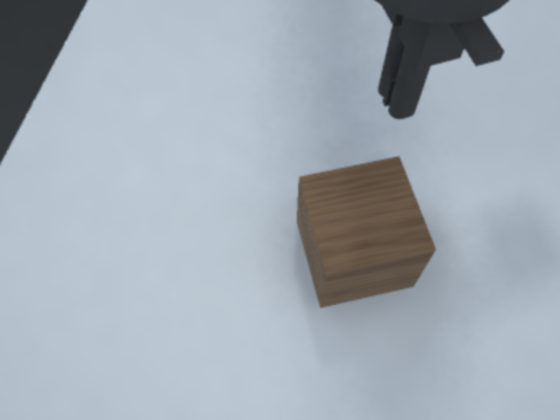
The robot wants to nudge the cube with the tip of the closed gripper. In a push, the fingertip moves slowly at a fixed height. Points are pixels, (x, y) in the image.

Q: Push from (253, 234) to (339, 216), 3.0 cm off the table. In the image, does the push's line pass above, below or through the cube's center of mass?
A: Above it

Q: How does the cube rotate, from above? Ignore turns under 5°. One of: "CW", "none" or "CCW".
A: CW
